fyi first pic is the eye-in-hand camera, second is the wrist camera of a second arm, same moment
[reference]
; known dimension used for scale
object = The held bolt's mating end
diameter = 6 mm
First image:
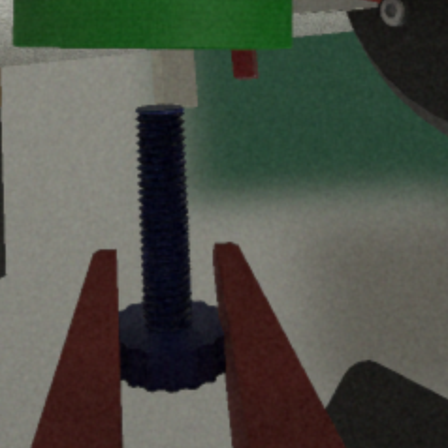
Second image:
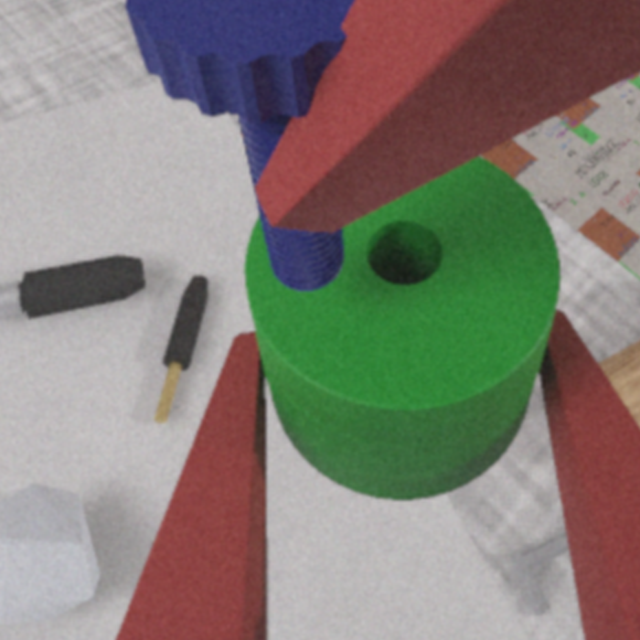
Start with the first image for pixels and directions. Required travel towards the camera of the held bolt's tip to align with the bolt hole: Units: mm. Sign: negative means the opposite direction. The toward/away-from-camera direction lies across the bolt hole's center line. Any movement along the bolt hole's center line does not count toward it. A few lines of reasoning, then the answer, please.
The first image: tip at (159, 107), bolt hole at (153, 47)
The second image: tip at (308, 259), bolt hole at (404, 252)
Let g be the gap along the axis, d the offset away from the first image's camera, and s the offset to the right in the first image
s ≈ 0.7 mm
In the first image it looks 7.1 mm out along the axis: 1.0 g - 0.01 d = 7.1
In the second image it looks -7.7 mm across the axis (right is positive): -0.84 d + 0.54 s = -7.7
Solving: g = 7.2 mm, d = 9.6 mm
Answer: 9.6
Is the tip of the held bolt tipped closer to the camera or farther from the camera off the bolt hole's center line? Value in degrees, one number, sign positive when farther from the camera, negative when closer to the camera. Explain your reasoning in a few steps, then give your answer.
Tip at (159, 107)
20 mm back along its center line: (166, 276)
If it were straight, that would be at (158, 278)
The difference has a component of 1.9 px farther from the camera
At about 3.04 px/mm, that's 1.9 / 3.04 = 0.6 mm
Its rear end leans asin(0.6 / 20) = 2° that way, so its tip points closer to the camera
Answer: -2
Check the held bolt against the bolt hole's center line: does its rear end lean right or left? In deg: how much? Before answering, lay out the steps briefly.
Tip at (159, 107)
20 mm back along its center line: (166, 276)
If it were straight, that would be at (158, 278)
The difference has a component of 7.9 px right
At about 8.54 px/mm, that's 7.9 / 8.54 = 0.9 mm
Its rear end leans asin(0.9 / 20) = 3° that way, so its tip points left
Answer: 3 degrees right
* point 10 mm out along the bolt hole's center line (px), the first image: (152, 144)
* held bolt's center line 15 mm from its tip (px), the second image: (289, 141)
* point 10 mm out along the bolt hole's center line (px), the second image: (405, 182)
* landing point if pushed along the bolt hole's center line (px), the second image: (314, 306)
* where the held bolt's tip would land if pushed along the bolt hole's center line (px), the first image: (159, 46)
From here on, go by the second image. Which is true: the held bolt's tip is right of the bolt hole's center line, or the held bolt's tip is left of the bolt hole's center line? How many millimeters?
8.2 mm left
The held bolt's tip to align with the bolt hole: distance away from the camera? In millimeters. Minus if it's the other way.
5.0
